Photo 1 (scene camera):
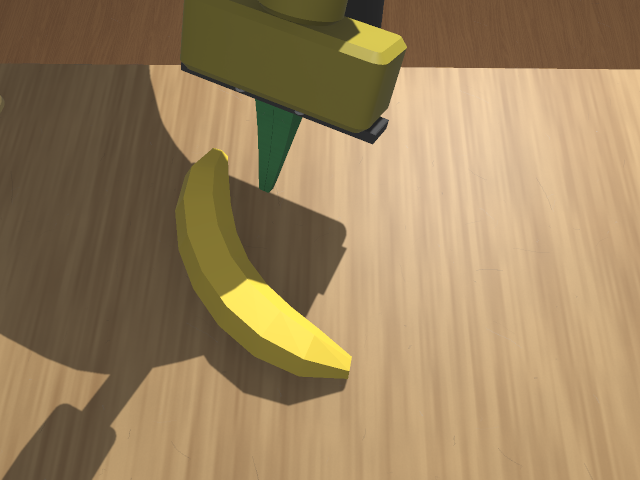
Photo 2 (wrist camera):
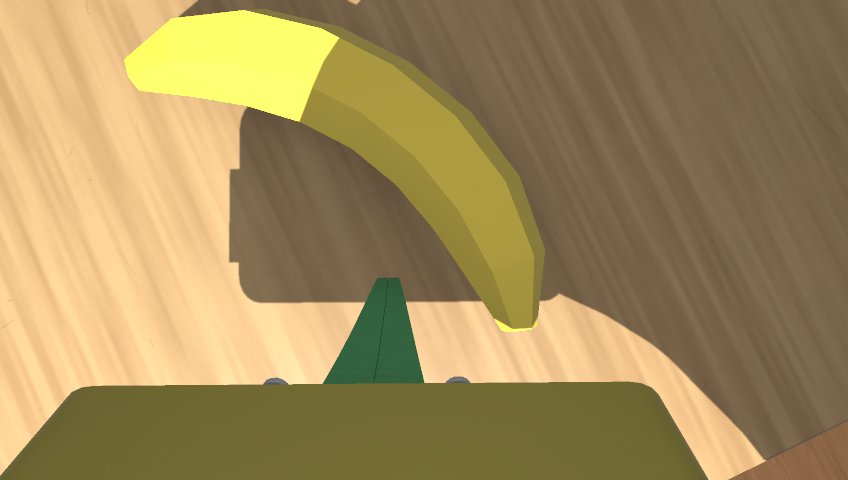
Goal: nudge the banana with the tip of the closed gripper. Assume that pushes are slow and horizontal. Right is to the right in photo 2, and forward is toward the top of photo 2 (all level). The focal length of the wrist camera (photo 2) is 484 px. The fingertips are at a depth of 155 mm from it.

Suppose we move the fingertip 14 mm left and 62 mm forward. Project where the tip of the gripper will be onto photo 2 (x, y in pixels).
[345, 93]

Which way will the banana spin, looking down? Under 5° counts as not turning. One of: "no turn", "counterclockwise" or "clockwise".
no turn

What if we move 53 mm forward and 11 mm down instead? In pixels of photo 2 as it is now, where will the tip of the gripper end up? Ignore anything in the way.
[391, 129]

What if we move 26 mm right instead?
[469, 283]

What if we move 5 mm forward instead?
[388, 269]
